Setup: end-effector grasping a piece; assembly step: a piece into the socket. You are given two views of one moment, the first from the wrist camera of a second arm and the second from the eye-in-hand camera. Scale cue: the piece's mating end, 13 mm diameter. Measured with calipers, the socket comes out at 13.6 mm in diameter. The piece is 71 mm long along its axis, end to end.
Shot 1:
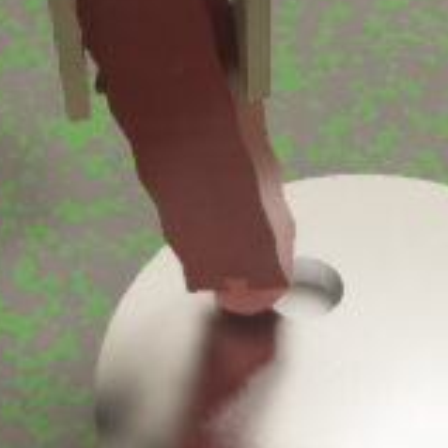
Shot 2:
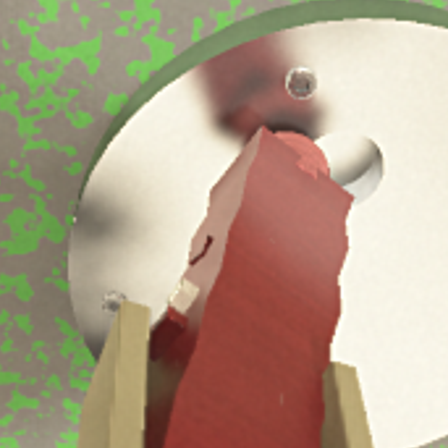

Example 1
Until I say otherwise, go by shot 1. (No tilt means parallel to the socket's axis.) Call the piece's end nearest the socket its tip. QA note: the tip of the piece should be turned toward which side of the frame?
Left

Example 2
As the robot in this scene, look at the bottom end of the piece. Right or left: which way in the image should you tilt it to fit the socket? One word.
left

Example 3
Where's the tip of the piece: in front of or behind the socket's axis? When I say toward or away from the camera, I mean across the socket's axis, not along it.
in front

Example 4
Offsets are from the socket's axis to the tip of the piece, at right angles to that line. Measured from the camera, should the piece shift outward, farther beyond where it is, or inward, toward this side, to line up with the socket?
Outward

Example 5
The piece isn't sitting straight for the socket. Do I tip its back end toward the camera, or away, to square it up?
Away

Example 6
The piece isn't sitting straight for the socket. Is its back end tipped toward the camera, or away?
Toward

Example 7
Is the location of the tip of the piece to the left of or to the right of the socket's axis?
left
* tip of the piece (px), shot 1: (250,282)
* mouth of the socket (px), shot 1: (303,287)
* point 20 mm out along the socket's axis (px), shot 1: (306,208)
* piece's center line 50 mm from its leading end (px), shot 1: (176,68)
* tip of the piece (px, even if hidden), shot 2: (286,171)
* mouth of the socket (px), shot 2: (340,172)
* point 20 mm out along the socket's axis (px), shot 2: (357,243)
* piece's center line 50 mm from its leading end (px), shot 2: (234,381)
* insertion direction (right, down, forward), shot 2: [0.01, -0.69, 0.72]
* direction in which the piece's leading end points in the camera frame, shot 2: [0.19, -0.65, 0.74]
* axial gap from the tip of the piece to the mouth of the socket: 4.1 mm
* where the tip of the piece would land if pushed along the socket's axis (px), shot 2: (284,158)
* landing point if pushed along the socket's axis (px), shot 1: (251,298)

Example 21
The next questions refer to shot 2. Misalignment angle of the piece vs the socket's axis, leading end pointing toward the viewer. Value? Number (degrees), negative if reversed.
-5

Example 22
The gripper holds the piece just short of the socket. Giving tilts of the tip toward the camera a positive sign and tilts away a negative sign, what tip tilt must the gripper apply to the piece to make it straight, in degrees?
+5°
